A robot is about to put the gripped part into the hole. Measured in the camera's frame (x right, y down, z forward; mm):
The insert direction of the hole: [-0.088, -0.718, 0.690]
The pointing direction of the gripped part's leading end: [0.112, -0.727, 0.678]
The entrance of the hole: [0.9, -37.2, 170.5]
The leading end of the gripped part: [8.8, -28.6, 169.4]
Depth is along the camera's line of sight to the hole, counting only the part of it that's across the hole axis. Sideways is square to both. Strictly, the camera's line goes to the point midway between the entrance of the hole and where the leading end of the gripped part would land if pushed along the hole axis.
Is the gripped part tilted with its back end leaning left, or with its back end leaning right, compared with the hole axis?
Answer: left
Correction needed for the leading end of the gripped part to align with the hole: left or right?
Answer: left
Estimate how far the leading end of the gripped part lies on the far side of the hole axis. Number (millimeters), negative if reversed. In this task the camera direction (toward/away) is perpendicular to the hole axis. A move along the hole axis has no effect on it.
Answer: +6.3
